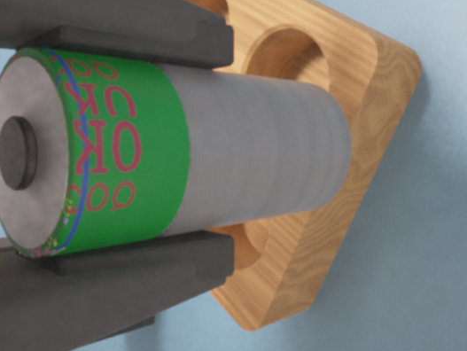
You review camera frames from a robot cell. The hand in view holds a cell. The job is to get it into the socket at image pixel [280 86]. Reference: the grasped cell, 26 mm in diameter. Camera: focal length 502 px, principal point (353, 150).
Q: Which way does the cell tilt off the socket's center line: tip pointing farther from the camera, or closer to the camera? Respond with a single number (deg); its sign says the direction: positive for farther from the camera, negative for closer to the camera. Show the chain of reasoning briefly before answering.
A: If it were straight, the cell would be seen about 41° from end-on
It's seen about 43° from end-on
Its back end leans 43 - 41 = 2° farther from the camera, so its tip points closer to the camera
Answer: -2
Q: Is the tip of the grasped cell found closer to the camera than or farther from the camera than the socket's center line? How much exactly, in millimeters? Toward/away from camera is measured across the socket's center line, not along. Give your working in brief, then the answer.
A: Tip at (301, 146), socket at (280, 86)
Gap along the axis ≈ 8.5 mm
Pushed straight in, it lands at (327, 146)
Its miss has a component of 51.1 px closer to the camera
Scale that way ≈ 3.38 px/mm
Offset = 51.1 / 3.38 = 15.1 mm
Answer: 15.1 mm closer
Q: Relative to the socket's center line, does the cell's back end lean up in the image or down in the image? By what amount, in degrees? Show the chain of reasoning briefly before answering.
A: Tip at (301, 146)
50 mm back along its center line: (23, 153)
If it were straight, that would be at (28, 146)
The difference has a component of 7.9 px down in the image
At about 8.18 px/mm, that's 7.9 / 8.18 = 1.0 mm
Its back end leans asin(1.0 / 50) = 1° that way, so its tip points up in the image
Answer: 1° down
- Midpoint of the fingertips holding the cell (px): (201, 150)
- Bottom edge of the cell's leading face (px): (297, 210)
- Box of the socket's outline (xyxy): [241, 27, 326, 143]
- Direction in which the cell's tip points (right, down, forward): [0.60, -0.02, 0.80]
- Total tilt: 2°
